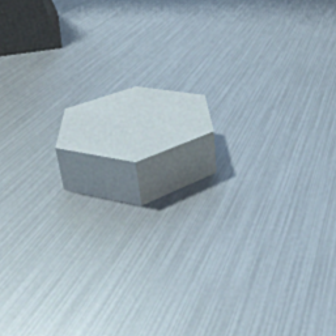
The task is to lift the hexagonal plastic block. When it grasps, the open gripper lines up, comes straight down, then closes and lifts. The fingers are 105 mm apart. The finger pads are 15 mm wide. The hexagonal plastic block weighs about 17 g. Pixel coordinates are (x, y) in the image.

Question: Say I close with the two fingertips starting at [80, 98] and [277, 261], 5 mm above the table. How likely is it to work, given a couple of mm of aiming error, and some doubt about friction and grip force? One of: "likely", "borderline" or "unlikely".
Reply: likely
